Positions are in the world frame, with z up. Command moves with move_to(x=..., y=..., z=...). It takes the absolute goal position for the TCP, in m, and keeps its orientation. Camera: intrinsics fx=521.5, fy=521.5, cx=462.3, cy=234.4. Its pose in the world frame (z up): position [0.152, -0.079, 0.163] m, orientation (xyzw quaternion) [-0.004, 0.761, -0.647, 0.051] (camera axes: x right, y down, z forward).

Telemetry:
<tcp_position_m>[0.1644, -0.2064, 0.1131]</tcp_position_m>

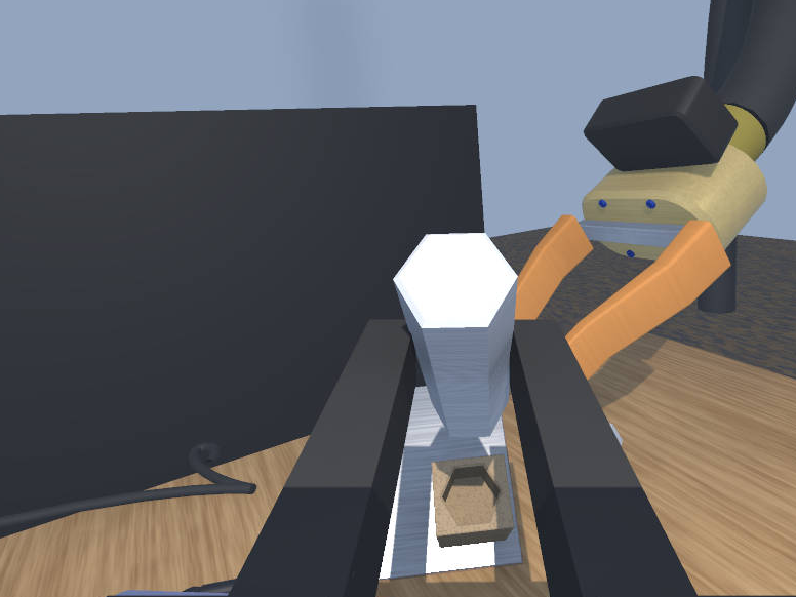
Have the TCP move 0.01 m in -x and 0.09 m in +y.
move_to(x=0.1544, y=-0.1164, z=0.1131)

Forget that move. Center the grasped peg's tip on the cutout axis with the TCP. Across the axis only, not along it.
move_to(x=0.1630, y=-0.1968, z=0.1032)
